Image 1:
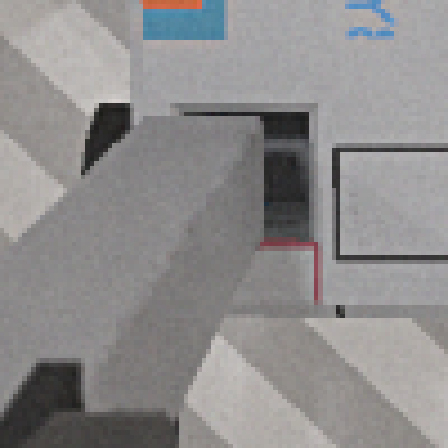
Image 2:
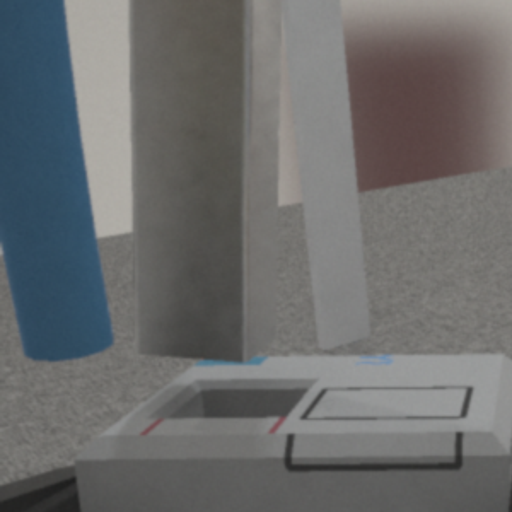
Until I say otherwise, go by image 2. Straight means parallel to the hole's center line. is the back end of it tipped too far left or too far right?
right
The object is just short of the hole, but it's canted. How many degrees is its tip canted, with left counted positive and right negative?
+5°
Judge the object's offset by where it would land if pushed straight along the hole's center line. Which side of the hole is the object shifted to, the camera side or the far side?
The far side, 1.6 mm.
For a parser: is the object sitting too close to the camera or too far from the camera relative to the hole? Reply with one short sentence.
It is too far from the camera.
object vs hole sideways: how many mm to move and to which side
2.2 mm, right
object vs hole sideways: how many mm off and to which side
2.2 mm, left
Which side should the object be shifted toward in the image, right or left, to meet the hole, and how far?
Right, 2.2 mm
